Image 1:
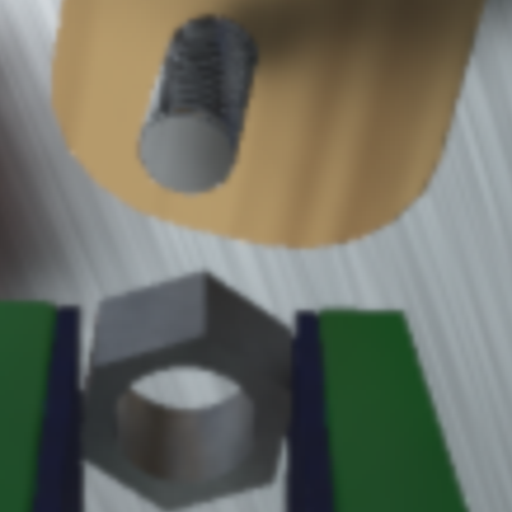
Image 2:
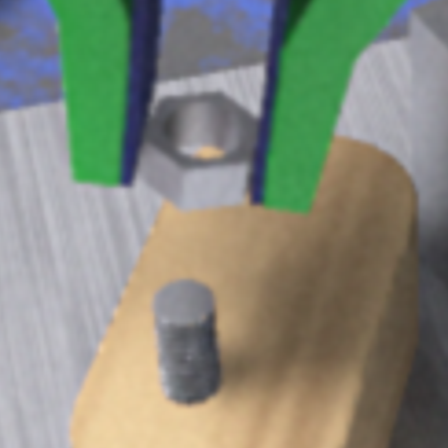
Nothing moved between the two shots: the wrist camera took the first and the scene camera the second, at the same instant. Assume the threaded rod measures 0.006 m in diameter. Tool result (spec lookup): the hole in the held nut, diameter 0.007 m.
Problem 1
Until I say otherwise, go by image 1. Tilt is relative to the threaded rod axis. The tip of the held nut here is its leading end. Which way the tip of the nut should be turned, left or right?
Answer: It should be turned to the right.

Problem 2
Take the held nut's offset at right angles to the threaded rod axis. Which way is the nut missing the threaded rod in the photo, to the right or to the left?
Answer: It's missing it to the right.

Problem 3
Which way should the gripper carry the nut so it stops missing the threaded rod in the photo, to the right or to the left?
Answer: It should carry it to the left.
